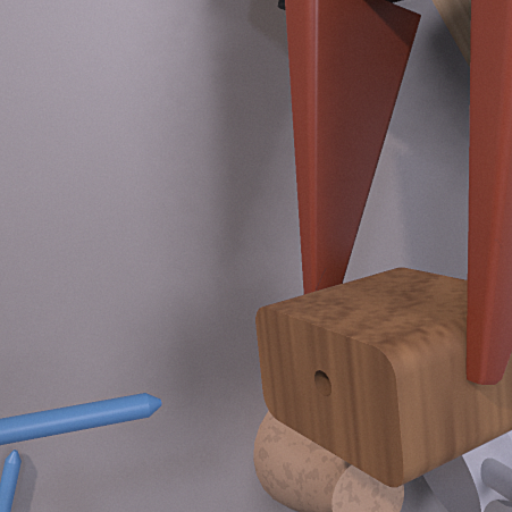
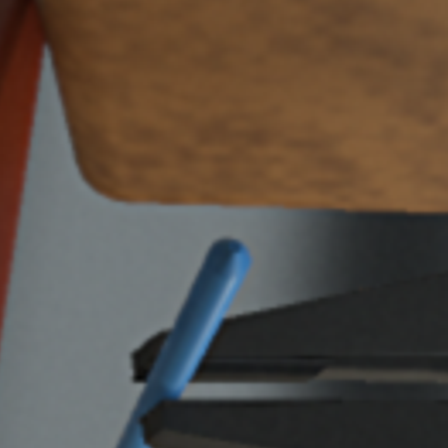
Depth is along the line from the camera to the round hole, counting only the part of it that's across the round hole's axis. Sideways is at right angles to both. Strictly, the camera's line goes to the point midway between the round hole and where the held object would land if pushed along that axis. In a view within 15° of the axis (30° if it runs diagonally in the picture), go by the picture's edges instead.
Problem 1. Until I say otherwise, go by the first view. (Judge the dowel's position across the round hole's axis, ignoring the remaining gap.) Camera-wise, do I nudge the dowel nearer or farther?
nearer
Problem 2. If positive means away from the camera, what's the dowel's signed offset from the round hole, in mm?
+7.1 mm
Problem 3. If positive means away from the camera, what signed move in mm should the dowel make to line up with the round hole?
-7.1 mm
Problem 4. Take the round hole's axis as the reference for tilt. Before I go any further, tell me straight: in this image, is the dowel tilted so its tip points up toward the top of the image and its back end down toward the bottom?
No
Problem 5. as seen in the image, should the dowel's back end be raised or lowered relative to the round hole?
it should be lowered.
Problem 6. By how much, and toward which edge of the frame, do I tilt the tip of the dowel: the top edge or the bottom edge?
8° toward the top edge
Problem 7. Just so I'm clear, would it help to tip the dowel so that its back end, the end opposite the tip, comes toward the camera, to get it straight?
Yes
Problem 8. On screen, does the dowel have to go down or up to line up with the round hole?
Down
